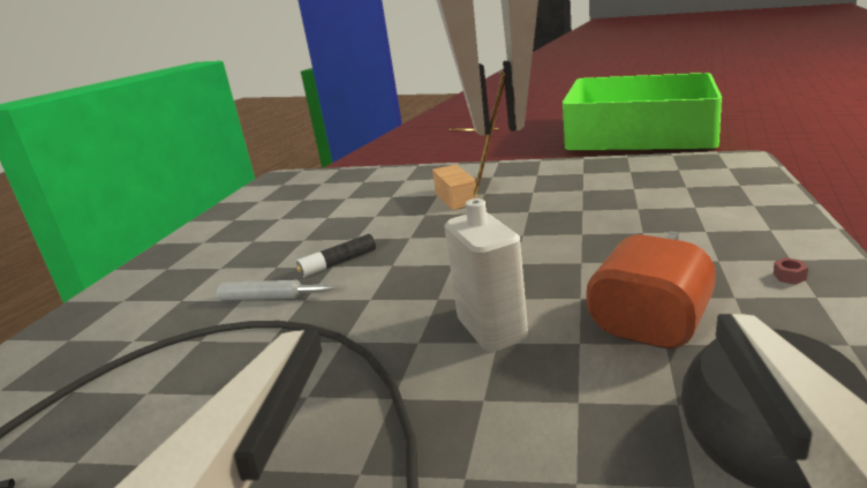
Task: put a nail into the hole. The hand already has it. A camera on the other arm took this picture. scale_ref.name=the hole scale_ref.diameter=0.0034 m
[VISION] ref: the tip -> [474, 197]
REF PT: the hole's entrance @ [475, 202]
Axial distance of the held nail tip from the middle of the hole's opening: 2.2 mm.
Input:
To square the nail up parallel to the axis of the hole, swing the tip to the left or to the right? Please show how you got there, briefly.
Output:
Tip at [474, 197]
50 mm back along its center line: [502, 80]
If it were straight, that would be at [460, 78]
The difference has a component of 42.0 px to the right
At about 2.55 px/mm, that's 42.0 / 2.55 = 16.5 mm
Its top leans asin(16.5 / 50) = 19° that way, so its tip points to the left
=> right
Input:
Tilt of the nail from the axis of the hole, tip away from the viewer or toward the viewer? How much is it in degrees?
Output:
2° toward
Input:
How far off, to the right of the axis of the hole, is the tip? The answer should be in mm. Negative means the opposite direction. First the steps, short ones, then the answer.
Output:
Tip at [474, 197], hole at [475, 202]
Gap along the axis ≈ 2.2 mm
Pushed straight in, it lands at [475, 202]
Its miss has a component of 0.1 px to the right
Scale that way ≈ 2.36 px/mm
Offset = 0.1 / 2.36 = 0.0 mm
=> 0.0
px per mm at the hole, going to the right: 2.4
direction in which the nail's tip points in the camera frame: [-0.24, 0.92, 0.30]
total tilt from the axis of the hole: 19°
